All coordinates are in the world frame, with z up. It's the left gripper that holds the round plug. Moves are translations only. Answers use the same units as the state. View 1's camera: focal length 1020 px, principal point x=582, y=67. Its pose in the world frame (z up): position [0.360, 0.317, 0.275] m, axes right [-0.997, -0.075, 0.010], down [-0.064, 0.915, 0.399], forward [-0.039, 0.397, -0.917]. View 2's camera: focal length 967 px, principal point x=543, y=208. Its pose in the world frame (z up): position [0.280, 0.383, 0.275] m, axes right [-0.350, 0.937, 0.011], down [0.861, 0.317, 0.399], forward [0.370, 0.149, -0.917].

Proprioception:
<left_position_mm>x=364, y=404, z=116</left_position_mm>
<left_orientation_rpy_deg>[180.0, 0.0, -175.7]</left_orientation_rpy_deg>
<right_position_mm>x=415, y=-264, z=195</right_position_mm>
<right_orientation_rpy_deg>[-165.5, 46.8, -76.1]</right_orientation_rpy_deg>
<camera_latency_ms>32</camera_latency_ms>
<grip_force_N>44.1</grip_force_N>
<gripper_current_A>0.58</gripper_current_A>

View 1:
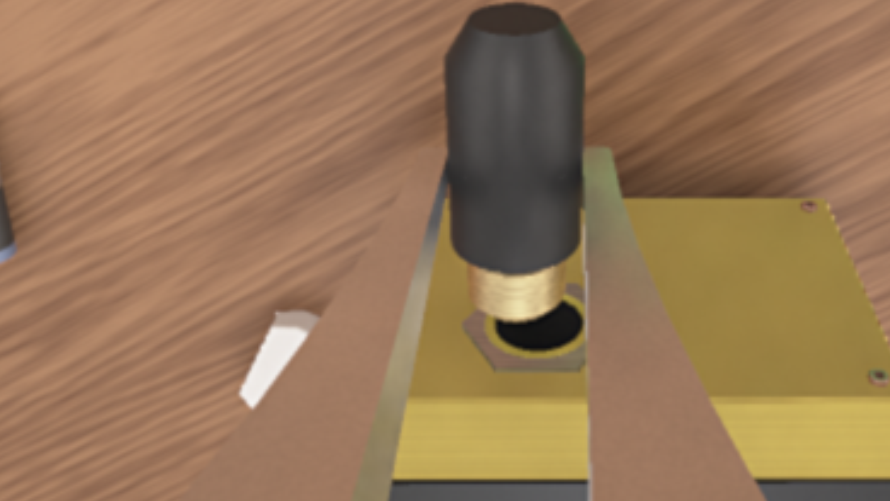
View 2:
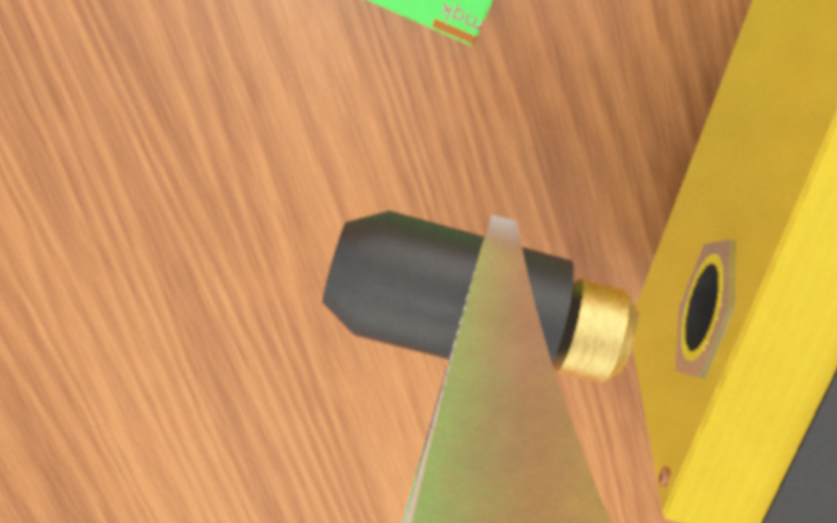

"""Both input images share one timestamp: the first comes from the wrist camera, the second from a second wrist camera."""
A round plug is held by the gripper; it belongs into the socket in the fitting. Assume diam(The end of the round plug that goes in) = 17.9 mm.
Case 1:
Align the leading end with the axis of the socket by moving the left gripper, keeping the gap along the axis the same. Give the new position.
x=360, y=404, z=102
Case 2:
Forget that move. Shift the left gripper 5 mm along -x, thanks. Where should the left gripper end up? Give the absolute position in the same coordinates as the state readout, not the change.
x=359, y=404, z=116
